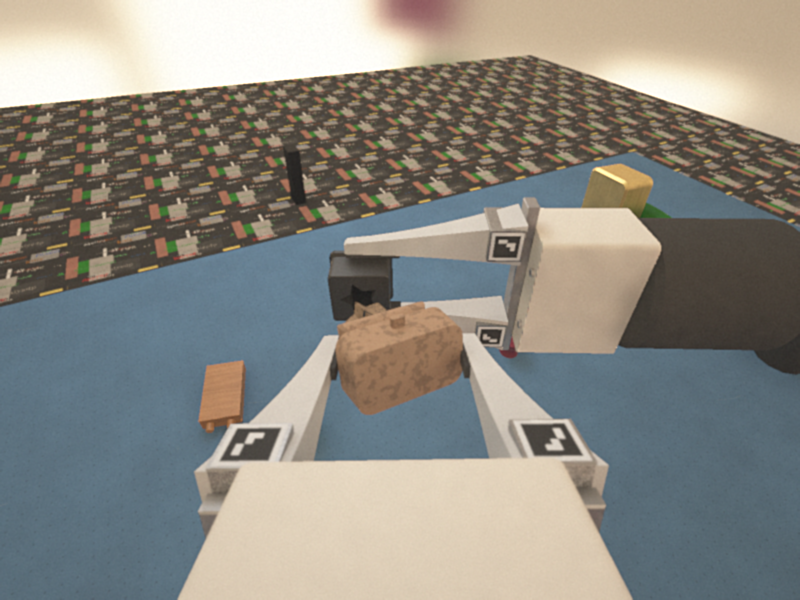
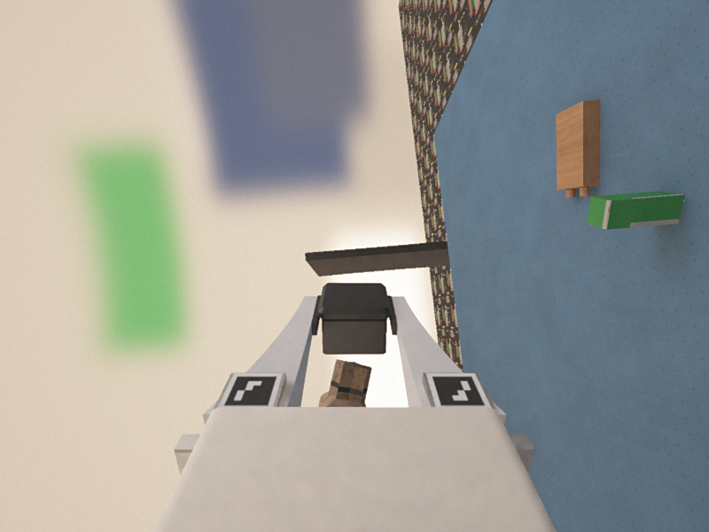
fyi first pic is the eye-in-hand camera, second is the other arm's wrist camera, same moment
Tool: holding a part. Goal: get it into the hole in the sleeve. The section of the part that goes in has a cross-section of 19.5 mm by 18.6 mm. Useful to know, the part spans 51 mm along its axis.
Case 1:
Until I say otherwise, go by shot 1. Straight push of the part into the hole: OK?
No. Tilt the part's back end 24.0 deg left and 17.8 deg away from the camera, pivoting on its tip. Move the part 2 mm left. Then guide it straight in.
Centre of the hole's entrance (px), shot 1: [360, 299]
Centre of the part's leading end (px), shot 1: [363, 317]
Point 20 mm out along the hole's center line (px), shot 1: [357, 325]
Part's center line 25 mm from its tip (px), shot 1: [384, 339]
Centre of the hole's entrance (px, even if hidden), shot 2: [354, 337]
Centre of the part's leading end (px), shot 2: [354, 363]
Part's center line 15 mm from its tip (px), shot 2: [348, 393]
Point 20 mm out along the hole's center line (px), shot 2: [354, 371]
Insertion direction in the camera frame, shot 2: [0.00, -0.94, -0.33]
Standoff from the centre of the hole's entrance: 14 mm
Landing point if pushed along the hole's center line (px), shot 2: [354, 340]
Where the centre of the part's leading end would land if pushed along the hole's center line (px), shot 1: [364, 299]

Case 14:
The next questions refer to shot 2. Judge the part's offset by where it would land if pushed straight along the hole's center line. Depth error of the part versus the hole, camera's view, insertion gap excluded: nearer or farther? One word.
nearer

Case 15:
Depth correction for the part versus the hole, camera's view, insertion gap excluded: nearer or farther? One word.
farther
